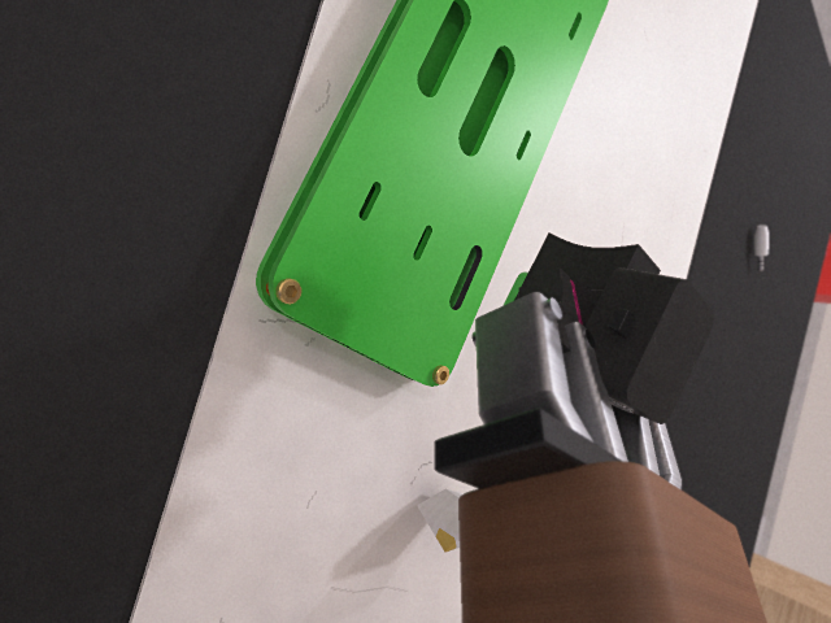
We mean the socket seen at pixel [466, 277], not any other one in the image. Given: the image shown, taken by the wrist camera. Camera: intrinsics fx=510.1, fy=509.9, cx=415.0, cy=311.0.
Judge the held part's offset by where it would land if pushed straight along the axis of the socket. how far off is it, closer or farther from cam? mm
closer, 10 mm
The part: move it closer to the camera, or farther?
Farther
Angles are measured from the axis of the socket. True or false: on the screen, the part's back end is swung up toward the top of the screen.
False
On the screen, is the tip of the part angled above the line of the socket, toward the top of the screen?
Yes
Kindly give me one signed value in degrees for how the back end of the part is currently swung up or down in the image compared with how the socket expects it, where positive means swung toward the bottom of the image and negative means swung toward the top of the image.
+5°
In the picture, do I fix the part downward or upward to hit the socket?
Fix it upward in the picture.
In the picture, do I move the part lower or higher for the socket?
Move it higher in the picture.
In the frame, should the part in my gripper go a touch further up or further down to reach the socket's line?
up
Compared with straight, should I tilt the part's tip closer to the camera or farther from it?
Closer to the camera.
